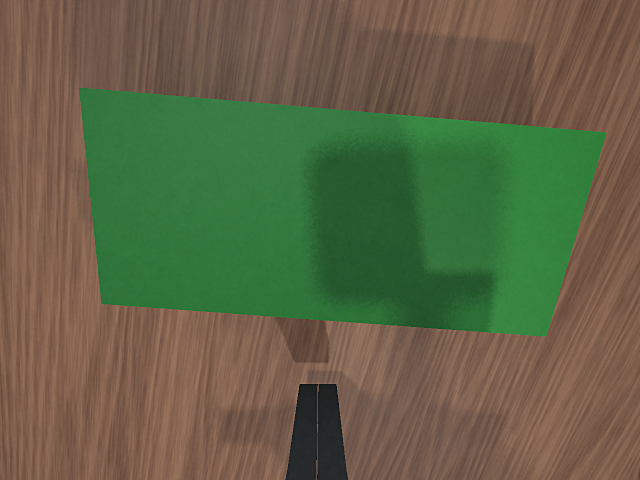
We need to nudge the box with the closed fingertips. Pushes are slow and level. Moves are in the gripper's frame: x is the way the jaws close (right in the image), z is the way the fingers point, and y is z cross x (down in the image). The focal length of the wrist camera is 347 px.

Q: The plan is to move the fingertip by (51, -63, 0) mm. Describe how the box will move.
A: It slides, and turns counterclockwise by about 25° (seen from above).

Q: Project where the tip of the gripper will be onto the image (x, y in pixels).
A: (489, 220)
